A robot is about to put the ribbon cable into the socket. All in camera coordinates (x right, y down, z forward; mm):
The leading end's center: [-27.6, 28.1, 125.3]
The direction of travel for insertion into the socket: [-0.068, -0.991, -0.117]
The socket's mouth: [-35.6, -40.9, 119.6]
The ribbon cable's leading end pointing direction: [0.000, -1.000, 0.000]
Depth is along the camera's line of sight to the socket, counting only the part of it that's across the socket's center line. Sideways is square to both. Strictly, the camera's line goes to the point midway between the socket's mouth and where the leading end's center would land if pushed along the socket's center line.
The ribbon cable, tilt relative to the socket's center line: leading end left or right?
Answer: Right

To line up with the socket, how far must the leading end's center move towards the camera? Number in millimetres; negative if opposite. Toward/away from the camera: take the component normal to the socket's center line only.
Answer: -3.2

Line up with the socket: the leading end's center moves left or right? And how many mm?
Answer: Left, 2.6 mm

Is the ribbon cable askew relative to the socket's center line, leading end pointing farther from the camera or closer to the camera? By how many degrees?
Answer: Farther, 5.6 degrees
